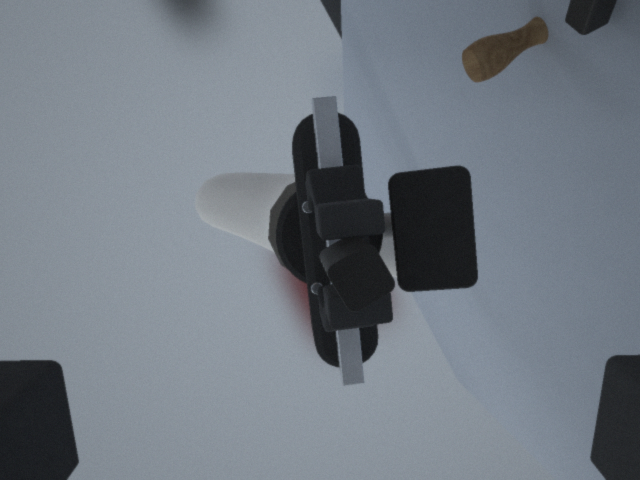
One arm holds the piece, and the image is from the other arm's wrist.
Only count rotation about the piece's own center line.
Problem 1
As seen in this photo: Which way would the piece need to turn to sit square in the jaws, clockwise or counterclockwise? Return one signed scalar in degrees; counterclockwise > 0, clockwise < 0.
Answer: -25
